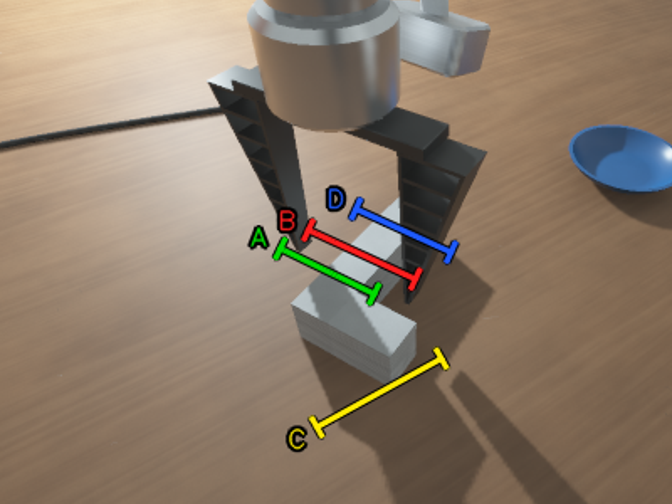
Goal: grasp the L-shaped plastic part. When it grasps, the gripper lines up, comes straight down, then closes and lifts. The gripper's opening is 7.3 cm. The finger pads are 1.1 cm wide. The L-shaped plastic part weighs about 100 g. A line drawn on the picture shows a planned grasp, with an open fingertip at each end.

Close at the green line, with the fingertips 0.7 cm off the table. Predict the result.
A finger hits the L-shaped plastic part on the way in.
